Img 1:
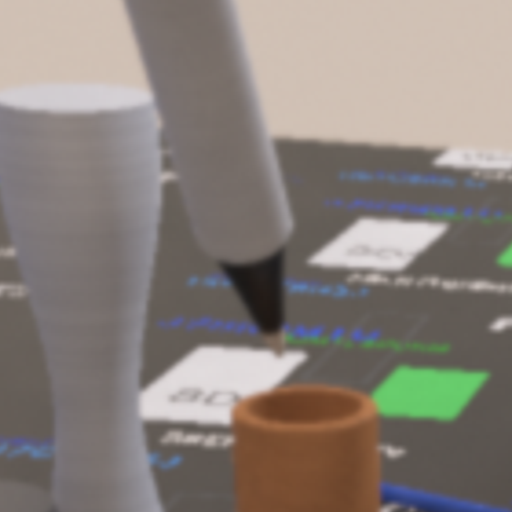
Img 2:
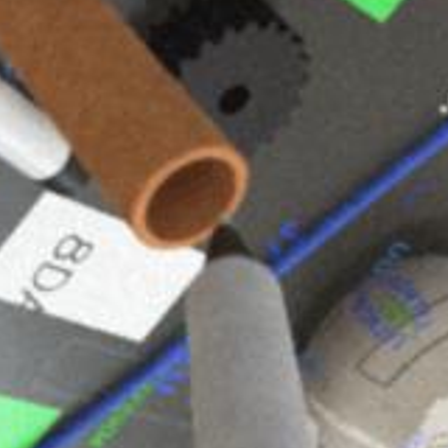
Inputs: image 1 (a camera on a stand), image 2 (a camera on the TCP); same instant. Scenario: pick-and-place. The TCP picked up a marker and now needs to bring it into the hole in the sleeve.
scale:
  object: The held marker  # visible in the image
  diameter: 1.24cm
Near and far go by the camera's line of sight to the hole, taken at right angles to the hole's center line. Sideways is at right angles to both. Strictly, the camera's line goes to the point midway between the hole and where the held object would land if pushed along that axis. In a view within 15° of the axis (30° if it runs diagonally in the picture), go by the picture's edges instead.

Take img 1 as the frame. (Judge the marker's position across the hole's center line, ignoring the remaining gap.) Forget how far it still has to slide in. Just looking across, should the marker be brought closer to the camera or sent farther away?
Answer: farther away
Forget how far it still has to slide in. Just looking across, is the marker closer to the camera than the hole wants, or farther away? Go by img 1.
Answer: closer
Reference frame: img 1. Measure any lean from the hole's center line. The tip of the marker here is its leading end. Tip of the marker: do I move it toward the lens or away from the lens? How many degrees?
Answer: Toward the lens, 34°
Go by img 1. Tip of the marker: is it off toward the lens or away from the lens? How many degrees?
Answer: Away from the lens, 34°
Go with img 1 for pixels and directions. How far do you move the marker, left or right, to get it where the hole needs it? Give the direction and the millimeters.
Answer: 3.2 mm right
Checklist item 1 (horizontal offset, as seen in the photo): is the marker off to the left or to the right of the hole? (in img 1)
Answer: Left
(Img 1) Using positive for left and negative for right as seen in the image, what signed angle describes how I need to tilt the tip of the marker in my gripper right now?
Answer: 8°
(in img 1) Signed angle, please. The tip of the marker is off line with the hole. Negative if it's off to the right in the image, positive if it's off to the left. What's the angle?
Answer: -8°
